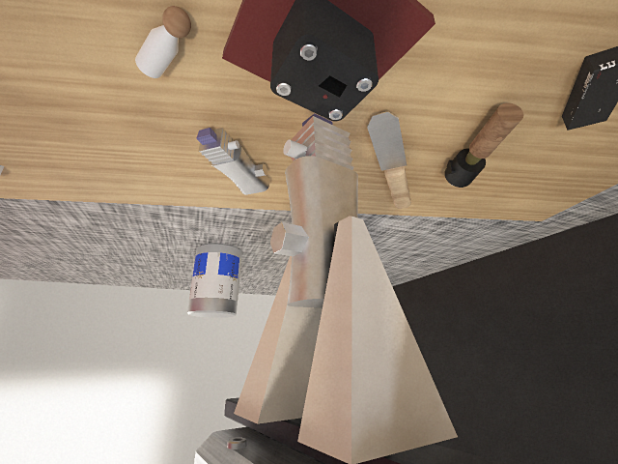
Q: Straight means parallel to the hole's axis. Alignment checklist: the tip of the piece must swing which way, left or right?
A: right

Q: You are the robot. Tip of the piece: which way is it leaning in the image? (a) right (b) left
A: b

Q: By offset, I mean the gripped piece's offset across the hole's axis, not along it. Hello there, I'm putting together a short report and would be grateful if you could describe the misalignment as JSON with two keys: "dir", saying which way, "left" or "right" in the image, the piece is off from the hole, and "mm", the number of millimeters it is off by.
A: {"dir": "left", "mm": 6.4}

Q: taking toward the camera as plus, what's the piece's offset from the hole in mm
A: +5.5 mm

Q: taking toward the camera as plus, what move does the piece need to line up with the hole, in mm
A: -5.5 mm
